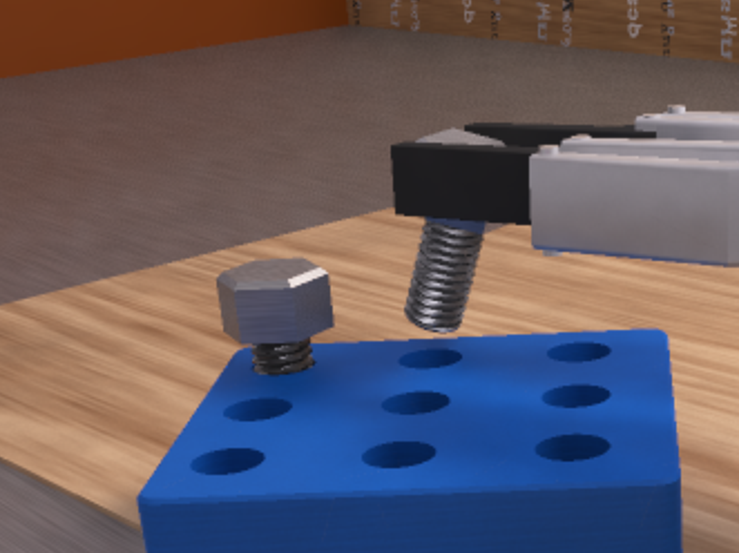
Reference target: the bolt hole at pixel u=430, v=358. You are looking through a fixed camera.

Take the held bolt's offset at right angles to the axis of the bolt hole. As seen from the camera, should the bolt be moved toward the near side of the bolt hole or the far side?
near
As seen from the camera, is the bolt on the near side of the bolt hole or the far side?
far
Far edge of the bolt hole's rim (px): [429, 349]
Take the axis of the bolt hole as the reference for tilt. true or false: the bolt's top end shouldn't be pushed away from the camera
false
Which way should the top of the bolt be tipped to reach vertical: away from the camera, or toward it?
away
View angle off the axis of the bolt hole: 73°
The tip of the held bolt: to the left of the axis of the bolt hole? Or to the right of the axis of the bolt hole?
Right
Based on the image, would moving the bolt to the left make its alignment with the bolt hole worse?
No
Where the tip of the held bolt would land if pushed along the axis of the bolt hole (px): [434, 341]
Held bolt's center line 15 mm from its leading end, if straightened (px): [427, 262]
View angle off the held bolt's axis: 63°
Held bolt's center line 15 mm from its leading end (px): [444, 267]
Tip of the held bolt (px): [432, 318]
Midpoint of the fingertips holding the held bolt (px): [437, 167]
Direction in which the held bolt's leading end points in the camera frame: [-0.24, 0.78, 0.58]
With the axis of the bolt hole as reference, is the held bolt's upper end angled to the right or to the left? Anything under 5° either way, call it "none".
Right
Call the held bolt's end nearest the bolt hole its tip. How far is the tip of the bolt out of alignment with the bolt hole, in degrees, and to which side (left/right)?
17 degrees, left
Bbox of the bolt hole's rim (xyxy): [398, 348, 462, 368]
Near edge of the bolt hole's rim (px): [431, 368]
